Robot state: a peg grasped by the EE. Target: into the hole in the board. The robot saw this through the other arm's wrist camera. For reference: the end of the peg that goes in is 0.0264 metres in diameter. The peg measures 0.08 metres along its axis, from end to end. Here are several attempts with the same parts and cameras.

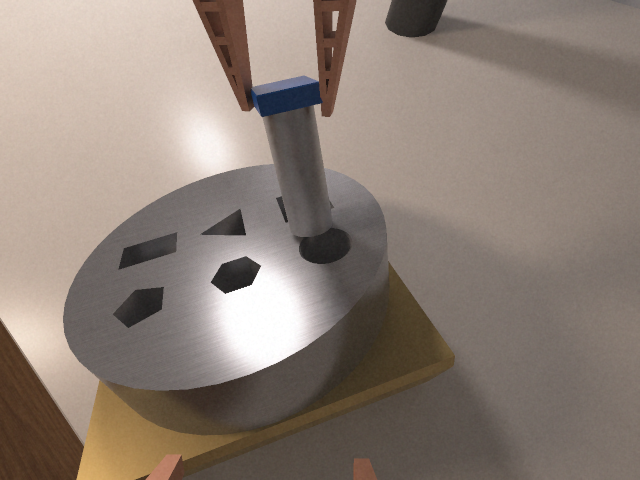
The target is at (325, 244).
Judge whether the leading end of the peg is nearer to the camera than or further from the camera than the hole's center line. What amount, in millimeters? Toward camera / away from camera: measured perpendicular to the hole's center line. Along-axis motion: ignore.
17 mm further
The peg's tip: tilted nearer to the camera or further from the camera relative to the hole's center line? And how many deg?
6 degrees nearer

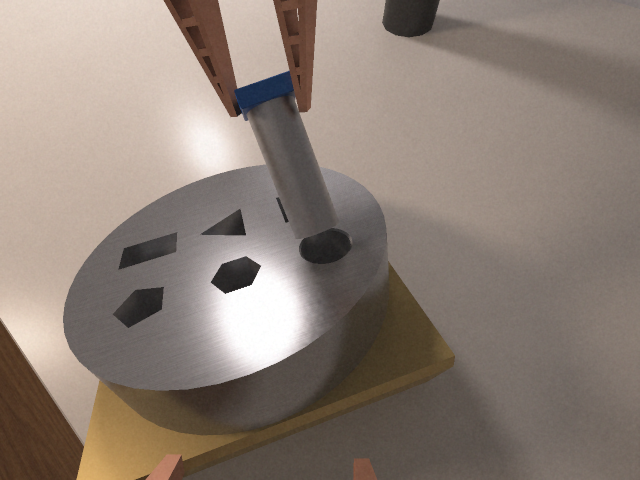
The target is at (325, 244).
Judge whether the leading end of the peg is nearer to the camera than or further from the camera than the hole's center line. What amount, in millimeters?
3 mm further
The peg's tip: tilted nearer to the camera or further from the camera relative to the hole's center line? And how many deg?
28 degrees nearer

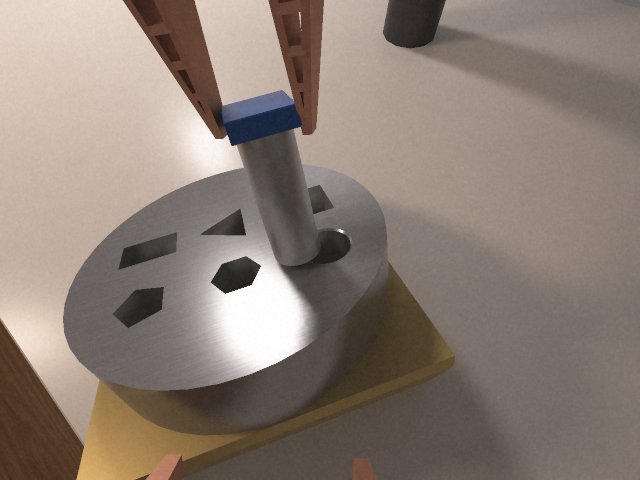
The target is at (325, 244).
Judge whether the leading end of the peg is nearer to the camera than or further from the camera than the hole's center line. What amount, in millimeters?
3 mm nearer
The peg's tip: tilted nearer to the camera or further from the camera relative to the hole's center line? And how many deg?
3 degrees nearer

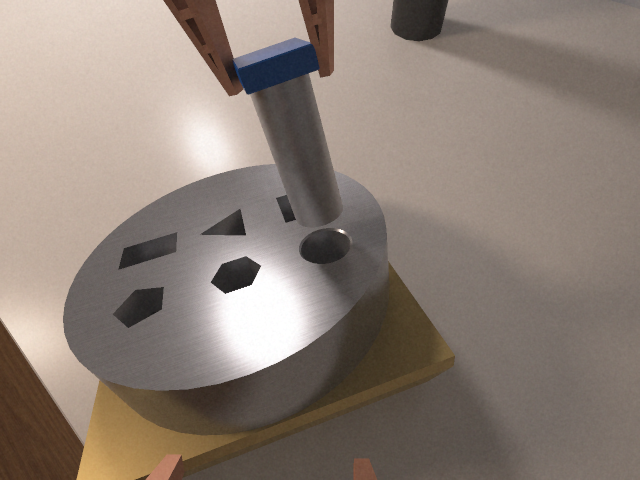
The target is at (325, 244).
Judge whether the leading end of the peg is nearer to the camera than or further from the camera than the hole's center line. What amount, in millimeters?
3 mm further
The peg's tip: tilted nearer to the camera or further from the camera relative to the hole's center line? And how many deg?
2 degrees nearer

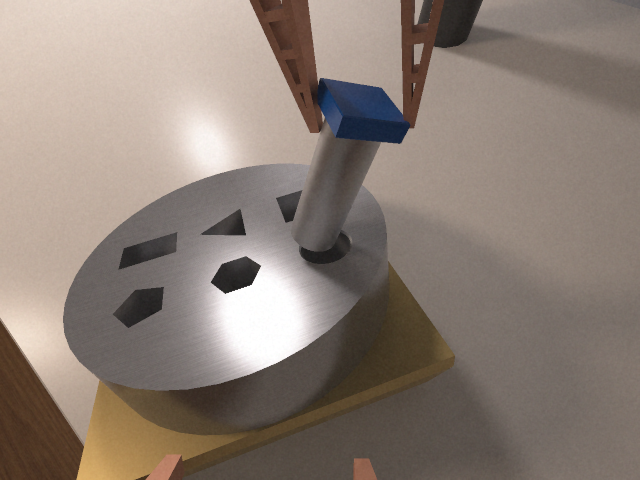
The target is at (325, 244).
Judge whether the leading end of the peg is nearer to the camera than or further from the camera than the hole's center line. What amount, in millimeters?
2 mm further
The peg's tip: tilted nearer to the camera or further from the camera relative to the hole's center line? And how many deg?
11 degrees further
